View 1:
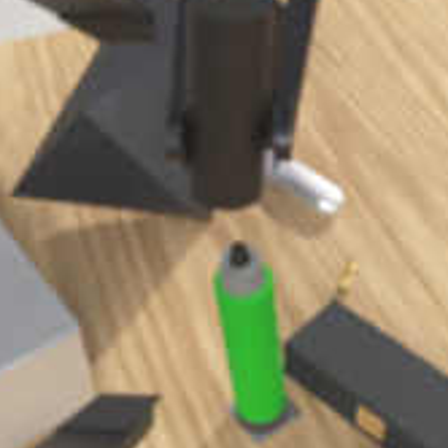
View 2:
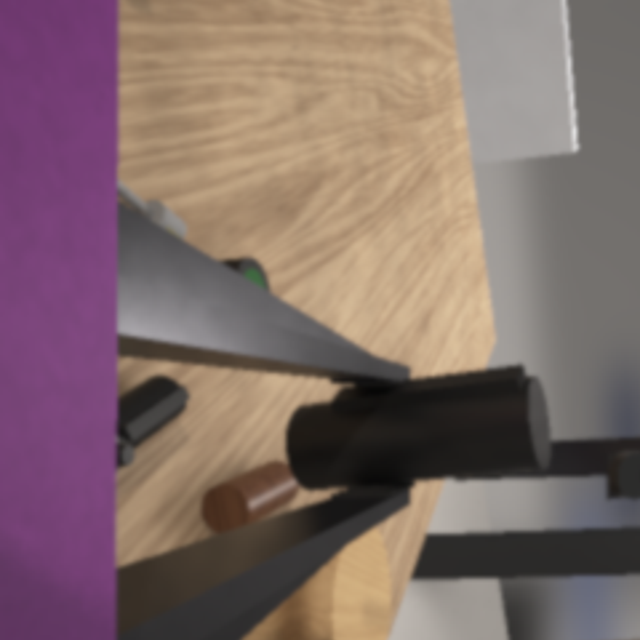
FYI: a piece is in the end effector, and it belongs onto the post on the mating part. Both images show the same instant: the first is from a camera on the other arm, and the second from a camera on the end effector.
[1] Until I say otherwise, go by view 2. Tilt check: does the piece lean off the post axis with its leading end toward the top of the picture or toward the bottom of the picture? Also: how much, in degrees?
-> 5.8° down

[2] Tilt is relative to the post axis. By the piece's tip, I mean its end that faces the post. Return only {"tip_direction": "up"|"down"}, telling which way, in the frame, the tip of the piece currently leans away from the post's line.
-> {"tip_direction": "down"}

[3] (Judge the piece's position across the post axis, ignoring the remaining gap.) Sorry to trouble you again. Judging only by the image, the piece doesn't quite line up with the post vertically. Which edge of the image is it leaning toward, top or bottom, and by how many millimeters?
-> Top, 2 mm

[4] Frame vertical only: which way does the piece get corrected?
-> Toward the bottom

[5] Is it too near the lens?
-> No

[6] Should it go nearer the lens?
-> Yes

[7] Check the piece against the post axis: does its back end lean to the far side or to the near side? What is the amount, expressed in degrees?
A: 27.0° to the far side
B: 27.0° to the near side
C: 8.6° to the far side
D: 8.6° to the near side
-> D

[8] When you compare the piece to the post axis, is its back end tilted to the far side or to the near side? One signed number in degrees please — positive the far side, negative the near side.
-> -8.6
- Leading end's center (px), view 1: (226, 188)
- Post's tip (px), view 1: (238, 246)
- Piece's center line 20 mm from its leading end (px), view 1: (228, 114)
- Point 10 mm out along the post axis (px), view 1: (234, 219)
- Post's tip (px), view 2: (128, 455)
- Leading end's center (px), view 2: (308, 447)
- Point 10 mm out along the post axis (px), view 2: (179, 455)
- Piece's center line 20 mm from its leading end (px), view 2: (402, 437)
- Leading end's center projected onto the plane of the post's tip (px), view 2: (159, 447)
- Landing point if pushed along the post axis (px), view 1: (239, 275)

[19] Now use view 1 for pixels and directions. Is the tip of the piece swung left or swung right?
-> It's swung left.
